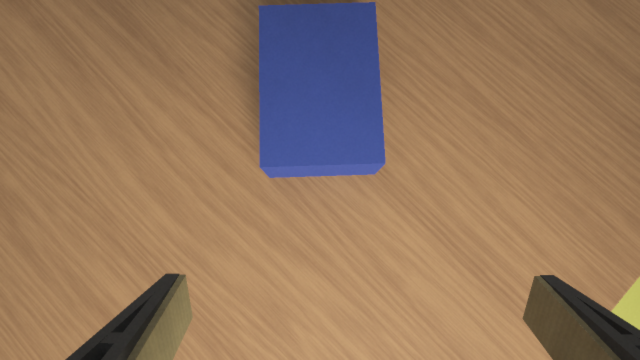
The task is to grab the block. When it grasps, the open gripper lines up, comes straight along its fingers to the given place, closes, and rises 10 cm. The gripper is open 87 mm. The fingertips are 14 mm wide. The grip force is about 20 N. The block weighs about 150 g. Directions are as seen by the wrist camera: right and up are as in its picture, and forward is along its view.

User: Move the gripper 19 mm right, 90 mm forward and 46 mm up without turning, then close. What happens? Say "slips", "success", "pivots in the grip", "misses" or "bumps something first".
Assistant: bumps something first

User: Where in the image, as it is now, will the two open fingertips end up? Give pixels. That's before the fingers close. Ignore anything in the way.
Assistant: (291, 148) and (458, 149)
